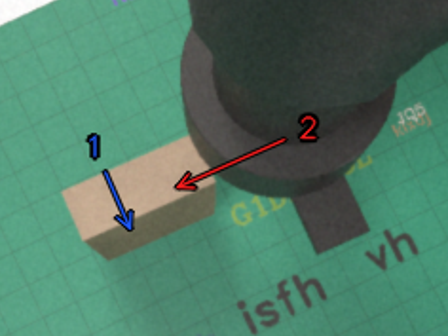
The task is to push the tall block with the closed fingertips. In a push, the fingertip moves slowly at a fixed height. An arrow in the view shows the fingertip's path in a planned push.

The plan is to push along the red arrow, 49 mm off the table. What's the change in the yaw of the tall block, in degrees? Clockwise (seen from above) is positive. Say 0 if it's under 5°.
0
